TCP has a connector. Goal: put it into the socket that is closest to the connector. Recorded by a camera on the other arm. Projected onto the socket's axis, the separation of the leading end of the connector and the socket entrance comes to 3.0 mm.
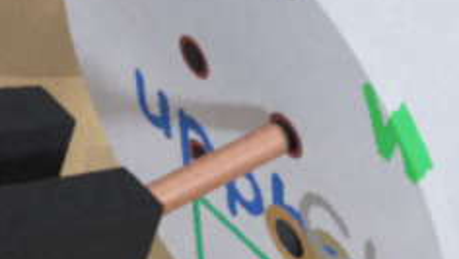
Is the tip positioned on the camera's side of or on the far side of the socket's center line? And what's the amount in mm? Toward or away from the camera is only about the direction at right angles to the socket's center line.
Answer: Camera's side, 5.3 mm
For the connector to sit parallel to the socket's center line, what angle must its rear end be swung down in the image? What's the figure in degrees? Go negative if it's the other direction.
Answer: 4
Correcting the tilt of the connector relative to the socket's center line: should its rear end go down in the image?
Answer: Yes
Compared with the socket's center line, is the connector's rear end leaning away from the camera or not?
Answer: Yes
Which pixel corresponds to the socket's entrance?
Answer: (285, 135)
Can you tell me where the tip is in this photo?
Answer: (282, 135)
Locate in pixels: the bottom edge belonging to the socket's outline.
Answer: (295, 151)
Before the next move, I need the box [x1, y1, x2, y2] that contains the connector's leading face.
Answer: [275, 124, 288, 146]
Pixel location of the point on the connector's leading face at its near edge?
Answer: (284, 134)
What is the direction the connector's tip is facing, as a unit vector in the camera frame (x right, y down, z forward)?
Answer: [0.86, -0.41, 0.29]
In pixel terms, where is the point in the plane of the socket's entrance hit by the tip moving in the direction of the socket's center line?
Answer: (302, 123)
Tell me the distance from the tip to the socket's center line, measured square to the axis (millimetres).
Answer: 5.3 mm
